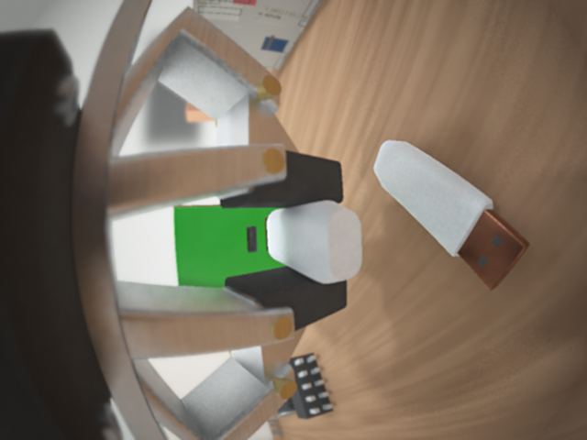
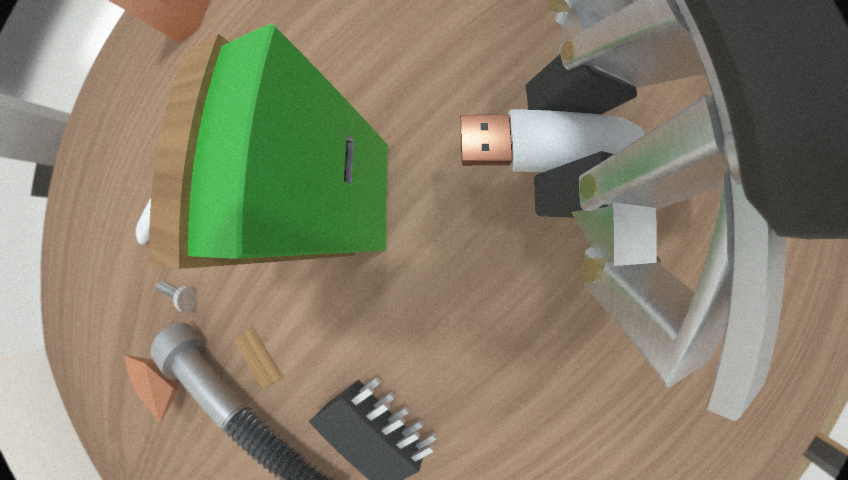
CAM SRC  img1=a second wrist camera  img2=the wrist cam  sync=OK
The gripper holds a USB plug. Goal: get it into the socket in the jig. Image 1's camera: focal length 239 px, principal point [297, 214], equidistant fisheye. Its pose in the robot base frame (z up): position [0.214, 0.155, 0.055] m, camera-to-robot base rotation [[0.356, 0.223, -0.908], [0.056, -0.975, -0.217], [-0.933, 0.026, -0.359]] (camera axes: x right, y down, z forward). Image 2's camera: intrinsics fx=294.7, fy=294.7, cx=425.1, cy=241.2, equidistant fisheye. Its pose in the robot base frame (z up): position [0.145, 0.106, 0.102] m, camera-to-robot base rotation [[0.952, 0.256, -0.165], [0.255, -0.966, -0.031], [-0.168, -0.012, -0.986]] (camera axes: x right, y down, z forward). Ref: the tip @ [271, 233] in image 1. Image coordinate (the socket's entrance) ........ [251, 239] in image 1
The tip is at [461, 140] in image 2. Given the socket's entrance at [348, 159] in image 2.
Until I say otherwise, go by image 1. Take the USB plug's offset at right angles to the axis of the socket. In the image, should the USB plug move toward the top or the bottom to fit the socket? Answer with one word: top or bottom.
bottom
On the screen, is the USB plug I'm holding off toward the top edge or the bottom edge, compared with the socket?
top
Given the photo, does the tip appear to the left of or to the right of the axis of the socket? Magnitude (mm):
2 mm right
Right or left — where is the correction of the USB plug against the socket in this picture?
Left
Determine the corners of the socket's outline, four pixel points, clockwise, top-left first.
[246, 226], [256, 225], [257, 252], [247, 252]
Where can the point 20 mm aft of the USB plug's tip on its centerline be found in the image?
[289, 236]
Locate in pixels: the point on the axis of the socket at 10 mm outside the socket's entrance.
[256, 240]
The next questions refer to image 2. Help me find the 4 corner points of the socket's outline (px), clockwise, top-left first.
[346, 133], [353, 140], [351, 184], [343, 181]
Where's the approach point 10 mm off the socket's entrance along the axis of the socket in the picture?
[386, 156]
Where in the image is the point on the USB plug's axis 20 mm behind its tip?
[542, 140]
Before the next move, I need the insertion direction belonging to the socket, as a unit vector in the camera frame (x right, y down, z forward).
[-0.99, 0.00, 0.17]
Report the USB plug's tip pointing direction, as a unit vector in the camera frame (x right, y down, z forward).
[-0.99, 0.00, 0.17]
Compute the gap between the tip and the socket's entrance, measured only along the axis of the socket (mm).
28
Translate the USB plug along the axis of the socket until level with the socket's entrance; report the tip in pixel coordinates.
[353, 148]
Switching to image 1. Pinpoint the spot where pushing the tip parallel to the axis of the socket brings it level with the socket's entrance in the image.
[256, 230]
